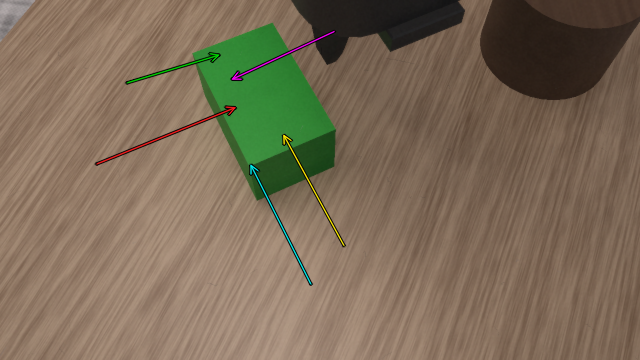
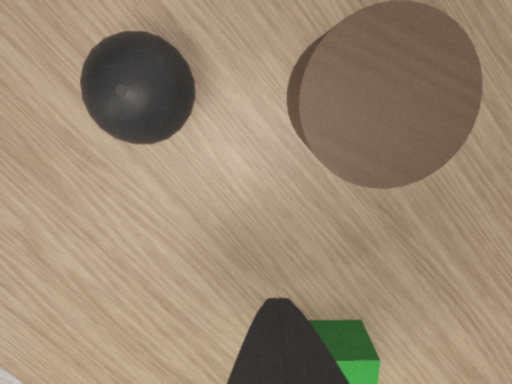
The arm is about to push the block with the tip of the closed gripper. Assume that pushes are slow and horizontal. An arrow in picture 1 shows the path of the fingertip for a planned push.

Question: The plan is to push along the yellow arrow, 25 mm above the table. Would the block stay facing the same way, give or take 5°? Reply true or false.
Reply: true
